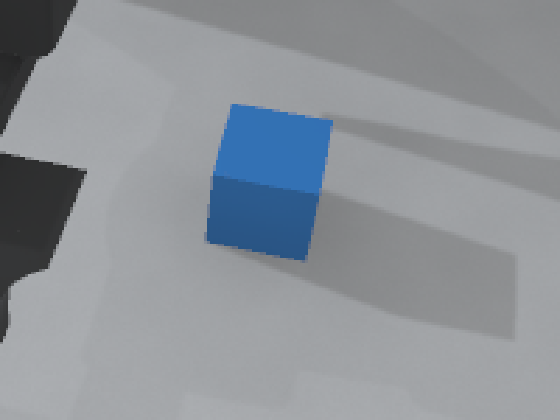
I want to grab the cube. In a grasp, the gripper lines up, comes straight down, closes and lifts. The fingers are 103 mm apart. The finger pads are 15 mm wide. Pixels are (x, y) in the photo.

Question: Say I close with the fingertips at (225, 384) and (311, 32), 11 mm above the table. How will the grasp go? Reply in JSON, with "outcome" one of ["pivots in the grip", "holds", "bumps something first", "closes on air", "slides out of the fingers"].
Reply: {"outcome": "holds"}
